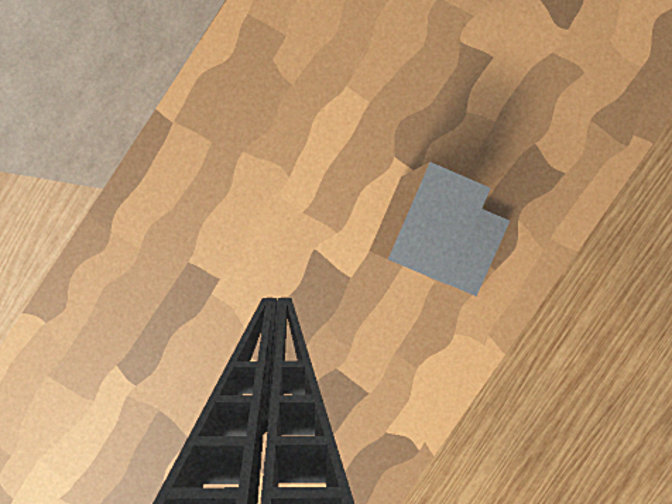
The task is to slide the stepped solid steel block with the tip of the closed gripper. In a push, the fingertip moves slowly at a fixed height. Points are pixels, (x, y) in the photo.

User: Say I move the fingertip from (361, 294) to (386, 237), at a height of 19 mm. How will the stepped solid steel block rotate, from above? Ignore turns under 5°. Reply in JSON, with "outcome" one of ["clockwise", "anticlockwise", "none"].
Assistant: {"outcome": "clockwise"}
